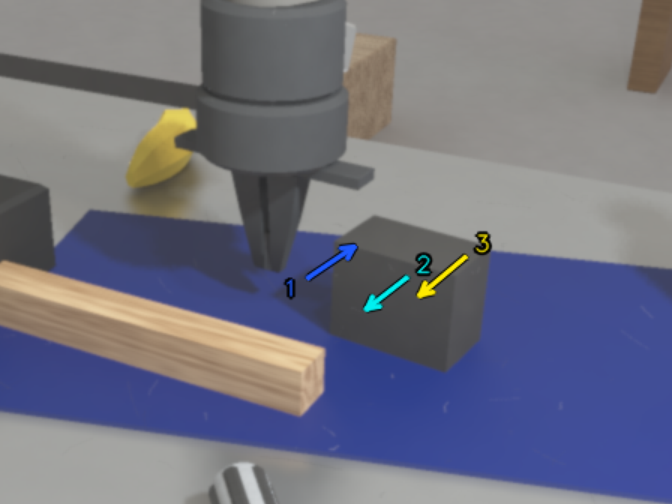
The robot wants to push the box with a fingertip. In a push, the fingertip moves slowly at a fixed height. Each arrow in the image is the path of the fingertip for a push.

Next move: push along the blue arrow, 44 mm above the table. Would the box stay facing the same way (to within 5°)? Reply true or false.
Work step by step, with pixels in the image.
The push goes from [308, 277] to [354, 246].
In the image, it goes mostly right.
The center of mass is at [408, 291]. Projected to the push's height, it's at [411, 254].
The push's line passes above the center of mass.
Pushing right, above the center of mass, turns it clockwise.
Answer: false
